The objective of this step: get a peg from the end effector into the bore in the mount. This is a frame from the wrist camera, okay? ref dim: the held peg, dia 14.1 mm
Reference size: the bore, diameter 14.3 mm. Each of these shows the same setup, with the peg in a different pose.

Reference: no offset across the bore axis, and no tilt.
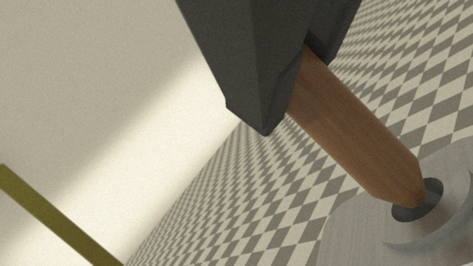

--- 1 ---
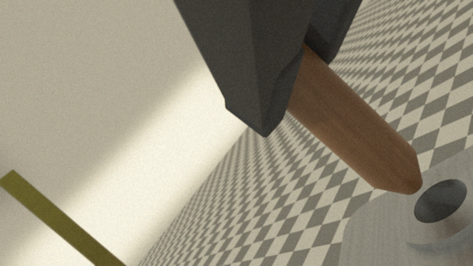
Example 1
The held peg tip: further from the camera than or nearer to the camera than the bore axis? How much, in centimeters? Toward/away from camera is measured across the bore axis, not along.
0.35 cm further

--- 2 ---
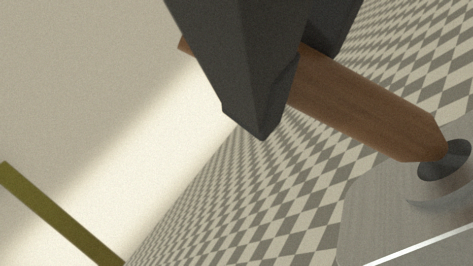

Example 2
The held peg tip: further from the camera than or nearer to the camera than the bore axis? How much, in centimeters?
0.28 cm further

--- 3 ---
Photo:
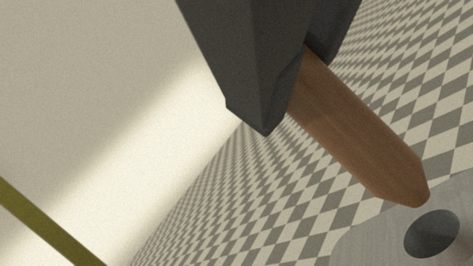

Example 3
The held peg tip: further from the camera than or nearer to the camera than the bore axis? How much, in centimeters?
0.37 cm further
